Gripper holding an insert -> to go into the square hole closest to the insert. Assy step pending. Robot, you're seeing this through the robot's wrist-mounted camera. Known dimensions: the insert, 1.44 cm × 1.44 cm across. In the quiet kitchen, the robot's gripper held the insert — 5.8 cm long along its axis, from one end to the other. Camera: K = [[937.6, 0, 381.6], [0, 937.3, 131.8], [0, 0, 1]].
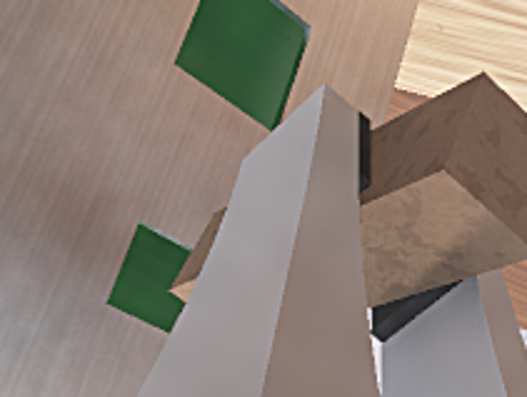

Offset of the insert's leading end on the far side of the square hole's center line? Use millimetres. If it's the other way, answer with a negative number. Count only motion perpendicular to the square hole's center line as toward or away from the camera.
-1.2
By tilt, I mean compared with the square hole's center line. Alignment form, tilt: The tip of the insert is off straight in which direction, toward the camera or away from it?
The tip is off straight by 7° away from the camera.
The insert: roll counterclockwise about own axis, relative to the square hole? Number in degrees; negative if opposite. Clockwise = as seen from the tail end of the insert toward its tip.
-13
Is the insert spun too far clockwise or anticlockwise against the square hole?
clockwise
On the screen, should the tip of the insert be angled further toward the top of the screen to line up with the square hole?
Yes
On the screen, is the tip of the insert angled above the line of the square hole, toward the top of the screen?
No
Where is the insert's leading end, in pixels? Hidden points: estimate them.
(230, 278)
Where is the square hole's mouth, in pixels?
(159, 278)
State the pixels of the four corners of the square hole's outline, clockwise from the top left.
(140, 218), (207, 256), (178, 338), (106, 303)
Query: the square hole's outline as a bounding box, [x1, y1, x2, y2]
[106, 218, 207, 338]
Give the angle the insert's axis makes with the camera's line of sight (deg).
33°
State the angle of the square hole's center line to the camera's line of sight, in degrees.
34°
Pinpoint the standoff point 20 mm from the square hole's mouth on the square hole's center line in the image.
(235, 273)
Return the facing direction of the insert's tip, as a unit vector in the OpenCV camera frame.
[-0.62, 0.32, 0.71]
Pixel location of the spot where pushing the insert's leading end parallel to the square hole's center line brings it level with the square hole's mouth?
(153, 283)
